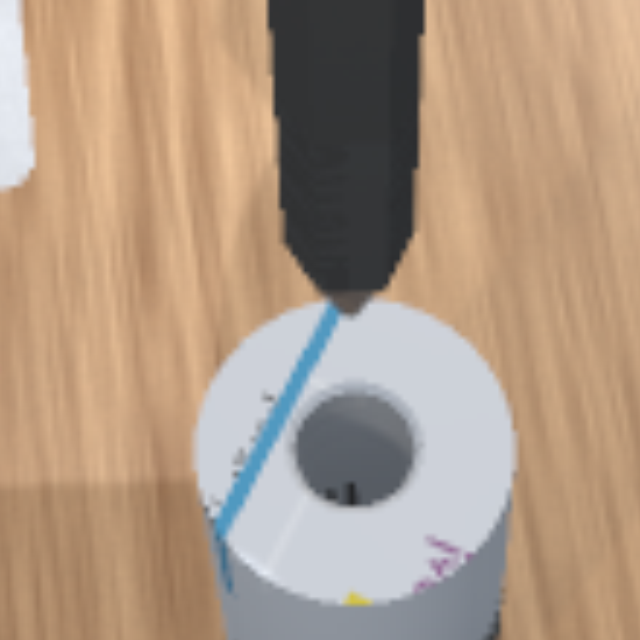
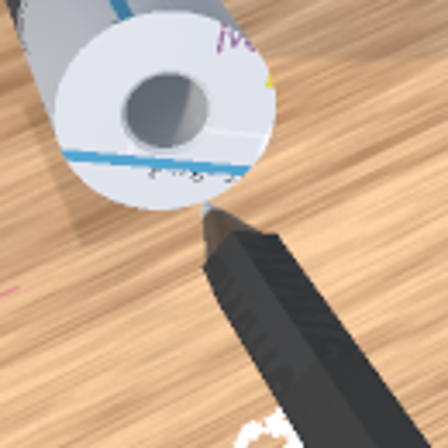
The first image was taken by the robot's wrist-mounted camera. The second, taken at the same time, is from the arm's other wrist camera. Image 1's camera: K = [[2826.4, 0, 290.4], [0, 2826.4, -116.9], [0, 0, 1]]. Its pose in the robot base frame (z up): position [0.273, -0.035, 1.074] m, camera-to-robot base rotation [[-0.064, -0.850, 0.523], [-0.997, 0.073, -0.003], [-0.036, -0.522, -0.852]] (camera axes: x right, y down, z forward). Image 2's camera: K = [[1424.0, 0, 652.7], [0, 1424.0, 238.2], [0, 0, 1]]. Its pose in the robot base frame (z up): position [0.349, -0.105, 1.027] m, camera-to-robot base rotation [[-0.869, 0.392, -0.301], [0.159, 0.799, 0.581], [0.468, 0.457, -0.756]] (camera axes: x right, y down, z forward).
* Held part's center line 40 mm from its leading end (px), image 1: (346, 44)
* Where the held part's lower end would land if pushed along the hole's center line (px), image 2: (159, 116)
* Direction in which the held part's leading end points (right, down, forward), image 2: [-0.51, -0.43, 0.75]
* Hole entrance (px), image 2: (169, 113)
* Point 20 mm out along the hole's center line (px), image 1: (349, 336)
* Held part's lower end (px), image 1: (349, 314)

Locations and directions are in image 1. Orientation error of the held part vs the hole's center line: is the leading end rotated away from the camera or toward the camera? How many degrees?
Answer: Away, 3 degrees

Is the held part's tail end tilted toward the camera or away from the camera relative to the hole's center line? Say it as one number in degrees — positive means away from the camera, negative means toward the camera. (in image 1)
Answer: -3
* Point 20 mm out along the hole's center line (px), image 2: (213, 196)
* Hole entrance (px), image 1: (354, 446)
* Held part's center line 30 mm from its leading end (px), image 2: (310, 363)

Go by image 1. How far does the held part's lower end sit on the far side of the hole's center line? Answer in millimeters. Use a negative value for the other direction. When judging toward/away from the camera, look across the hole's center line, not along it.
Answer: 1.0

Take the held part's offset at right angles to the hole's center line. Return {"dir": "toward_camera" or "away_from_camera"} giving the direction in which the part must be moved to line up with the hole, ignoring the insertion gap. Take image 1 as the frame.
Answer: {"dir": "toward_camera"}
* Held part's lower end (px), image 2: (205, 204)
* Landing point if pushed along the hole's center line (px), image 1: (355, 432)

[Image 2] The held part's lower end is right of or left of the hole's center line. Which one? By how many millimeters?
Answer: Left, 1.0 mm

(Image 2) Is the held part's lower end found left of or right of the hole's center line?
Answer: Left
